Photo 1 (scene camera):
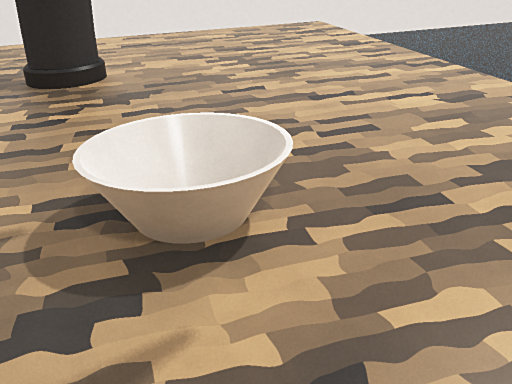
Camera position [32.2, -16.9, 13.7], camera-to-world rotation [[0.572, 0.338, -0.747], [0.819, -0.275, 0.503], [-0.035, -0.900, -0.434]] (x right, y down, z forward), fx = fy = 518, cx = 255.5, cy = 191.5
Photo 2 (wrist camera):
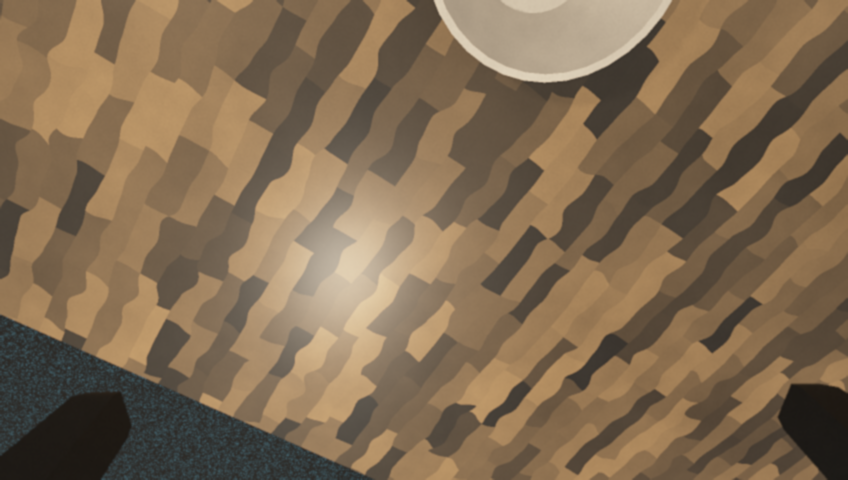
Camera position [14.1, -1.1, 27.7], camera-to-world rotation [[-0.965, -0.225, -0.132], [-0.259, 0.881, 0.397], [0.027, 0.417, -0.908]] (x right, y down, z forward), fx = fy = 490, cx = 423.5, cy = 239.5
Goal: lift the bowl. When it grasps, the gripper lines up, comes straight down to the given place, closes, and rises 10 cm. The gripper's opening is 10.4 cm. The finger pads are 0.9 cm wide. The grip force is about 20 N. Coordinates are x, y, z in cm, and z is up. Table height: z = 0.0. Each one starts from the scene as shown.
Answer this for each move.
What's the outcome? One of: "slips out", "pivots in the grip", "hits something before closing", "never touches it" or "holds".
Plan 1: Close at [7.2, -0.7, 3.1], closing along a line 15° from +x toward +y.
slips out
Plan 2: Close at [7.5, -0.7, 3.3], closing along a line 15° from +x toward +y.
slips out
